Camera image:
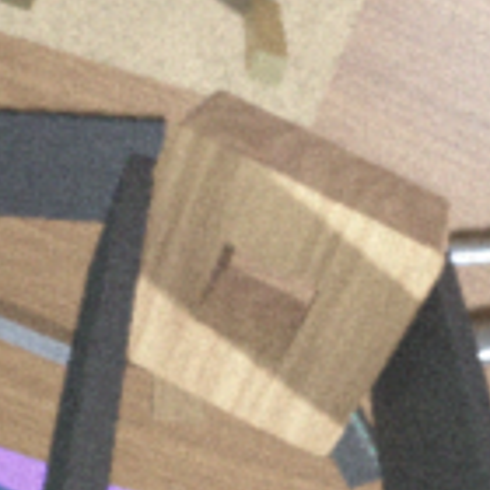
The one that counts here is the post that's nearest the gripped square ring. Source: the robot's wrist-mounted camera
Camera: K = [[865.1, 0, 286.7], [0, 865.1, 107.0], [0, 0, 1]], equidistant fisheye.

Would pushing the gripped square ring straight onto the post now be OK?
No. Tilt the gripped square ring's rear end 17 degrees right and 10 degrees away from the camera, pivoting on its leading end. Then push it straight on.
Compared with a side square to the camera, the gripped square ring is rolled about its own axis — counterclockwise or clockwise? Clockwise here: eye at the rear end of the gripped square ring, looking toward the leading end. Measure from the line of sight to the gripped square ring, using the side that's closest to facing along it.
Counterclockwise
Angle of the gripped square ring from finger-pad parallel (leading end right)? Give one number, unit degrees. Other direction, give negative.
+20
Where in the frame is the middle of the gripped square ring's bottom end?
(285, 249)
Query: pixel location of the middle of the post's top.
(267, 69)
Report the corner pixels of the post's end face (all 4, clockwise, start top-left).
(257, 49), (288, 59), (277, 88), (246, 78)
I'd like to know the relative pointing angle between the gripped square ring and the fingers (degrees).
20 degrees
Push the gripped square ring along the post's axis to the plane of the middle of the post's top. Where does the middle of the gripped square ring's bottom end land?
(267, 69)
